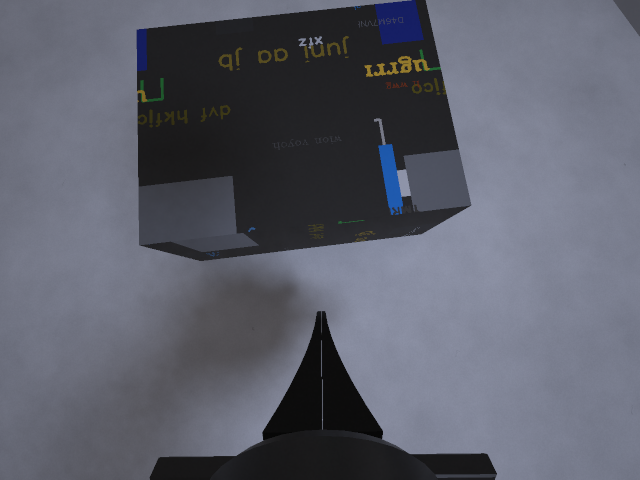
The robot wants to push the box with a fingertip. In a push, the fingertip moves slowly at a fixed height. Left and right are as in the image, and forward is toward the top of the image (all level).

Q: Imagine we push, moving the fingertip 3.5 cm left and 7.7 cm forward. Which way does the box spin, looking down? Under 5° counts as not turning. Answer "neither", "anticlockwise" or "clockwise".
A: clockwise
